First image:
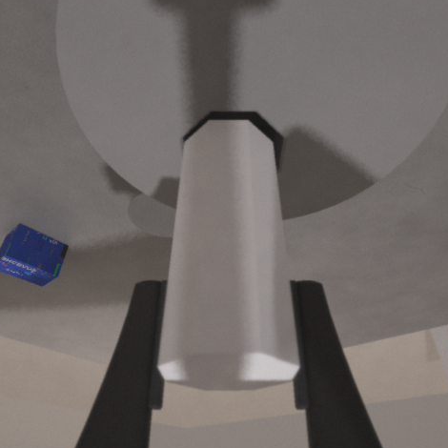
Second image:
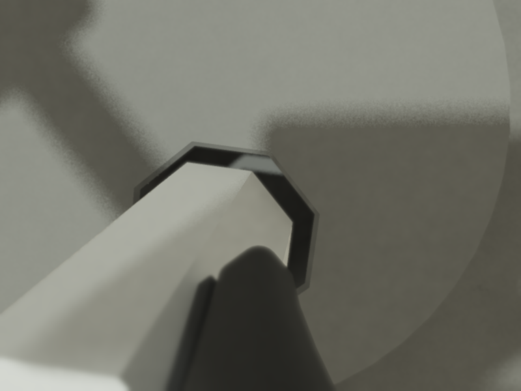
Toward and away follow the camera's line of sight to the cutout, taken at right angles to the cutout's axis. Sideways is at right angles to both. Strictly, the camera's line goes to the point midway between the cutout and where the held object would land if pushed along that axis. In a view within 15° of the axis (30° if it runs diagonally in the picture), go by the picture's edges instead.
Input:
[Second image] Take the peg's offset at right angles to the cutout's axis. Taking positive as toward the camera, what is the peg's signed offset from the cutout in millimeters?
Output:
-1.2 mm
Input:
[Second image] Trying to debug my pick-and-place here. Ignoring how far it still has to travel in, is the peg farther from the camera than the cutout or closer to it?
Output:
Farther
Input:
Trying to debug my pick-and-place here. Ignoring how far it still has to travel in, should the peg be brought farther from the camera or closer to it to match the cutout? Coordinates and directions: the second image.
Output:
Closer
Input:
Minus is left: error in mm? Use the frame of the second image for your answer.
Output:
-1.2 mm
